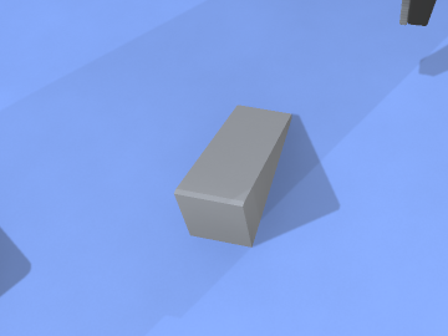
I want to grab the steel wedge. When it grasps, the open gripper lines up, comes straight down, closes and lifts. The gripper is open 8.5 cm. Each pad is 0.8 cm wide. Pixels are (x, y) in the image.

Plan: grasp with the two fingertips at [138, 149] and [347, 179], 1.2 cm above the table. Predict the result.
It's held firmly, and lifts cleanly.
